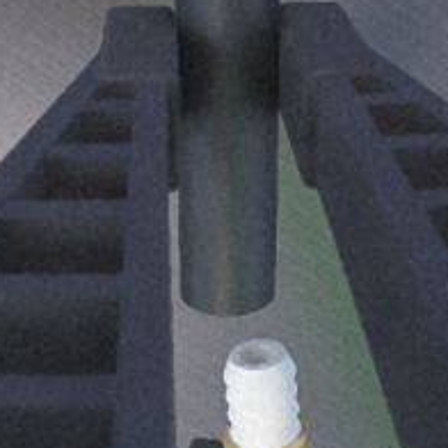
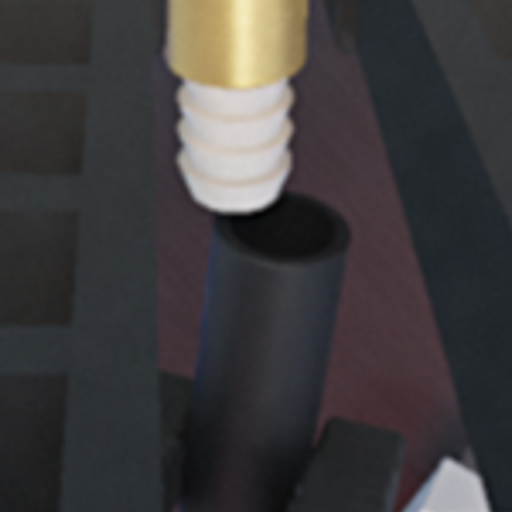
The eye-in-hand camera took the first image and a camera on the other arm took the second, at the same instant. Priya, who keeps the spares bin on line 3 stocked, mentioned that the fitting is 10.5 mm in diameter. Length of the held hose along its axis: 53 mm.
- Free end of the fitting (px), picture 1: (257, 354)
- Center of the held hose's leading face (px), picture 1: (227, 293)
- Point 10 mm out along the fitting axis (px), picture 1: (251, 294)
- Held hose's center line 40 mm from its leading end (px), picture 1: (227, 26)
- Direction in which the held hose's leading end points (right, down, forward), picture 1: [0.02, 0.97, 0.24]
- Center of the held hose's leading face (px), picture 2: (282, 226)
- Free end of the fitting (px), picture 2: (234, 187)
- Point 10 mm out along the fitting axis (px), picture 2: (233, 274)
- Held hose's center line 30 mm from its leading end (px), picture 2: (249, 447)
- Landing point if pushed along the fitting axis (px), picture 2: (284, 163)
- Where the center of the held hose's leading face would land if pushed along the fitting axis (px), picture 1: (232, 336)

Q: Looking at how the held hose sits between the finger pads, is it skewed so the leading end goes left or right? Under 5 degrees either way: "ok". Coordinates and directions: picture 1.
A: ok

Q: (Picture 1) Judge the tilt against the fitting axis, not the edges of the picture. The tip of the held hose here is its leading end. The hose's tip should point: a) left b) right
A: b

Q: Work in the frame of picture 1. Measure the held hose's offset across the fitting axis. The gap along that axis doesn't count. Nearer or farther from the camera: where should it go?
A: nearer
